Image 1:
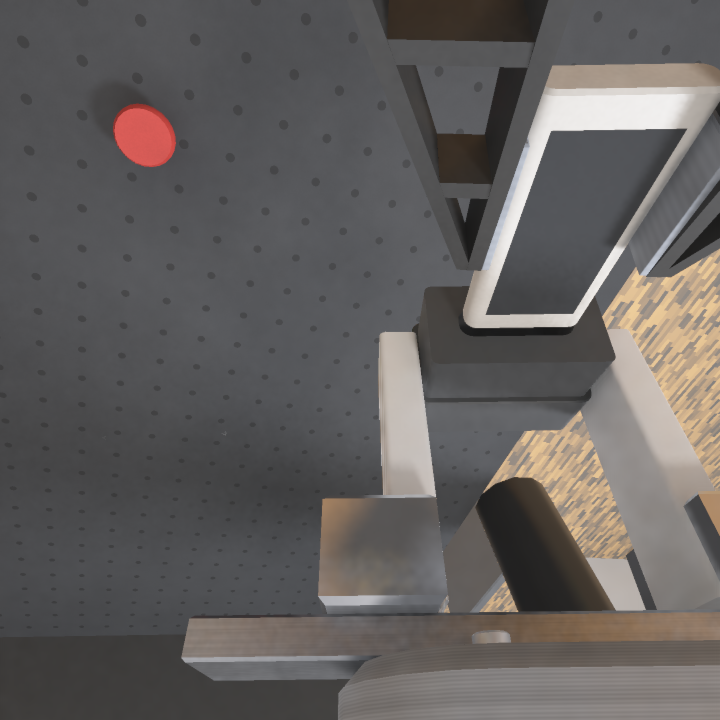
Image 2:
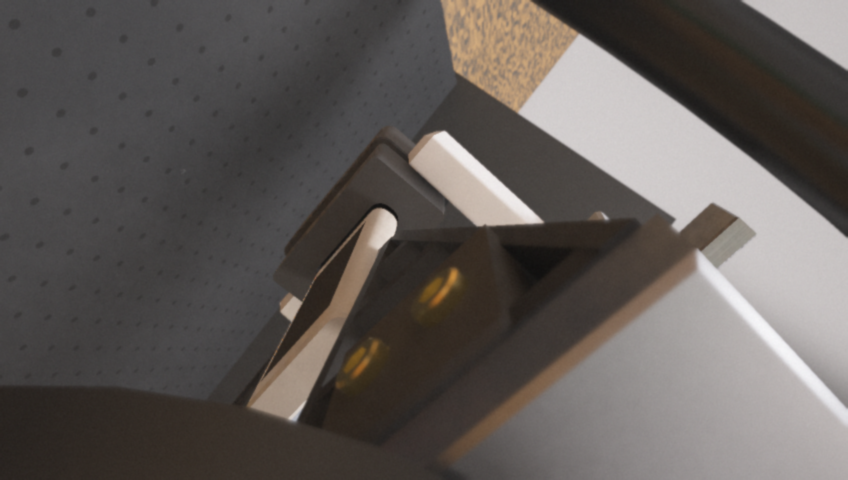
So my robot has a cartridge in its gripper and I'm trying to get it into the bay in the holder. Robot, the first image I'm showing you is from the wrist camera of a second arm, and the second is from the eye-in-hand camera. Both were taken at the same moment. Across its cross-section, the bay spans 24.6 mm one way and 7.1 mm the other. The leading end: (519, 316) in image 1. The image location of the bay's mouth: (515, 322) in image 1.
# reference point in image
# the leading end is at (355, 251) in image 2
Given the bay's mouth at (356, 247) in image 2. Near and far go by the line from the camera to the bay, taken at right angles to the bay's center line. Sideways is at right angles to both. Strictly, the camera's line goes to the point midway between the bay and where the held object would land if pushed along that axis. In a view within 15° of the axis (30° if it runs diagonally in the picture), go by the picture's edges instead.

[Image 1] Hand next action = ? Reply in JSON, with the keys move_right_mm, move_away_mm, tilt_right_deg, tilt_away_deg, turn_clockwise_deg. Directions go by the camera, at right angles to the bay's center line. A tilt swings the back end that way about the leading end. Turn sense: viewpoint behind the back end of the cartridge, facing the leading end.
{"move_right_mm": -0.2, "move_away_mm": 0.1, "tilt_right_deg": 0, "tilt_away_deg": 0, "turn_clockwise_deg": 0}
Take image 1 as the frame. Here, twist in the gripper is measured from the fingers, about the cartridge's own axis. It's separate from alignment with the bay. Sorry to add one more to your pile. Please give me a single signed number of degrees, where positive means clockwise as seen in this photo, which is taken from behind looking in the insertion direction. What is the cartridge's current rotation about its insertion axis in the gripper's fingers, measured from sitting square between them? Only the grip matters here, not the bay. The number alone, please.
-3.6
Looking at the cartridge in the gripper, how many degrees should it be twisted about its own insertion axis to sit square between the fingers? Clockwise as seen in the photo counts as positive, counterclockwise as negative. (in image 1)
3.6°
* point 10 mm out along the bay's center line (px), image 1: (529, 292)
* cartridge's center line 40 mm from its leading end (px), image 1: (598, 143)
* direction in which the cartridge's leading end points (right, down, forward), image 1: [0.01, 0.52, 0.85]
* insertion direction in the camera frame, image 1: [0.01, 0.52, 0.85]
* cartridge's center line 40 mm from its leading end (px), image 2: (317, 343)
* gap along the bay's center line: 2.2 mm
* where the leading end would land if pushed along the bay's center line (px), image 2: (357, 247)
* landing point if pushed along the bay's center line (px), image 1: (516, 322)
